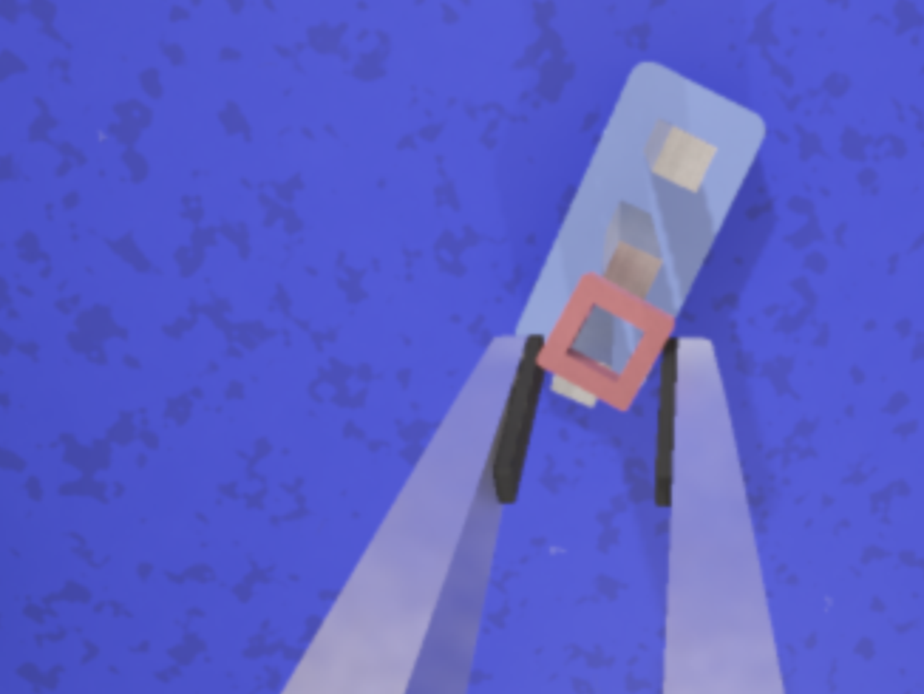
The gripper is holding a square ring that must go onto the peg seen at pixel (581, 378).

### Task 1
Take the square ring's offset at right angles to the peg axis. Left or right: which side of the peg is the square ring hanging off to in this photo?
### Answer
right

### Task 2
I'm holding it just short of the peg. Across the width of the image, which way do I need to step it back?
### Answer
To the left.

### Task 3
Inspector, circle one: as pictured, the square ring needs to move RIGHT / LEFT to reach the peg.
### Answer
Left

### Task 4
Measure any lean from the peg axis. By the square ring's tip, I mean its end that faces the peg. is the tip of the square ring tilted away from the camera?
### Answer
yes

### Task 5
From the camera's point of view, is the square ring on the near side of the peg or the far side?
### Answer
The near side.

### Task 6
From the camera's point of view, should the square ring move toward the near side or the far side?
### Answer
Toward the far side.

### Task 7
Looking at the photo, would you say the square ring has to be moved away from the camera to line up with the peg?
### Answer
Yes

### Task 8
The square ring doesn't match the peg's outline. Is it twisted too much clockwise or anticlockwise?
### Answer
clockwise

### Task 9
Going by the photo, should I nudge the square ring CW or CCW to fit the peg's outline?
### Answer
Nudge it 4° CCW.

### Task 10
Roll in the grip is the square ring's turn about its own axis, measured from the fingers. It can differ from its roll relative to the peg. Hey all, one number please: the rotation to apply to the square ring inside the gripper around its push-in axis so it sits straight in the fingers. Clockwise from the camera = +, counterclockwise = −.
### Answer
-29°

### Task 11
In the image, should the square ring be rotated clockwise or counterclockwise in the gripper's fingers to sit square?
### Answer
counterclockwise

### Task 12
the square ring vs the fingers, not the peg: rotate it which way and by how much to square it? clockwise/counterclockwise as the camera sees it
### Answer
counterclockwise, 29°
